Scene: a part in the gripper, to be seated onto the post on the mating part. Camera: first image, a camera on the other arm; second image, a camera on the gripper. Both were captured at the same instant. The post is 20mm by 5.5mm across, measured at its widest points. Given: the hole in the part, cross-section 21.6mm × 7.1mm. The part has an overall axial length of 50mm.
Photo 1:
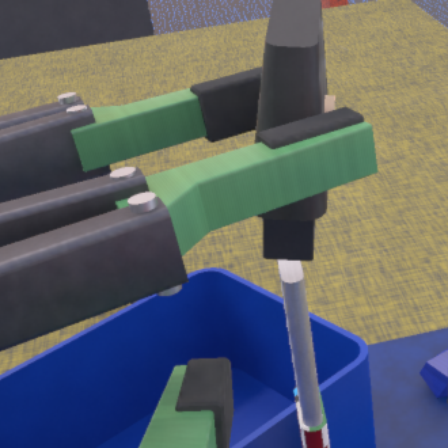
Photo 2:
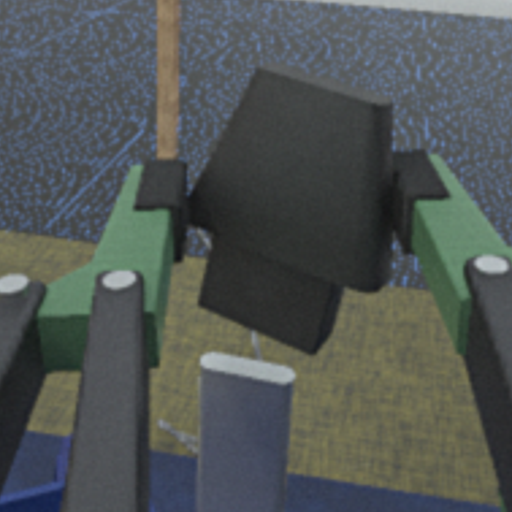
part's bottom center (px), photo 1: (291, 227)
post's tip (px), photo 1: (289, 262)
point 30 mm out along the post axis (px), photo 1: (273, 150)
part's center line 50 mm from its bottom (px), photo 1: (294, 21)
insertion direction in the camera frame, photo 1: [0.10, 0.81, 0.58]
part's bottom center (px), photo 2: (264, 320)
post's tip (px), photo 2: (247, 367)
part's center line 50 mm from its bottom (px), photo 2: (324, 84)
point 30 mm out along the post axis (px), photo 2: (254, 237)
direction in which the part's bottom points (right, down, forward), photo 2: [-0.22, 0.94, 0.26]
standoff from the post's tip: 11 mm
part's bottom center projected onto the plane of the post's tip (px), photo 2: (261, 365)
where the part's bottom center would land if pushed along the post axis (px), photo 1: (296, 266)
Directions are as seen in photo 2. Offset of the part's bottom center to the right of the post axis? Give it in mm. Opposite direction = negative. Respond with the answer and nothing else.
3
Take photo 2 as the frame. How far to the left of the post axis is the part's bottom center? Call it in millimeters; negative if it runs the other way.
-3
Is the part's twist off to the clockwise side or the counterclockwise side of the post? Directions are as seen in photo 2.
clockwise
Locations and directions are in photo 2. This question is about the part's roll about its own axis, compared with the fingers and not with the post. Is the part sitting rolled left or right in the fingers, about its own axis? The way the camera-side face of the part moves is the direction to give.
left
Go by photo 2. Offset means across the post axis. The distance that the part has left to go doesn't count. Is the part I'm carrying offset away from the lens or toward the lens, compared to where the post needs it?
It's offset away from the lens.
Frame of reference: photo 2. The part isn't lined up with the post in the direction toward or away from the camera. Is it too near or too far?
Too far
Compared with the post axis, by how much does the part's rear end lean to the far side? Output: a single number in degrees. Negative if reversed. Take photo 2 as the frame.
5
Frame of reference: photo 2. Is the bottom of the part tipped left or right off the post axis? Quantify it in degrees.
left, 10°
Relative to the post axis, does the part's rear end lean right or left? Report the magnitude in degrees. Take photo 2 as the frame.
right, 10°
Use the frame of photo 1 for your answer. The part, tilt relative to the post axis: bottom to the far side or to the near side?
far side
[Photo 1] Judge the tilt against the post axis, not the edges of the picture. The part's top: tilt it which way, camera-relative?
Away from the camera.
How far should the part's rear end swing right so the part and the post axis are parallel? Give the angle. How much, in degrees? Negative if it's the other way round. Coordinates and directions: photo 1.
-7
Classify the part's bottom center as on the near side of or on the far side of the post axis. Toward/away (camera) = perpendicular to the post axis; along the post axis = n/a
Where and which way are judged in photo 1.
near side
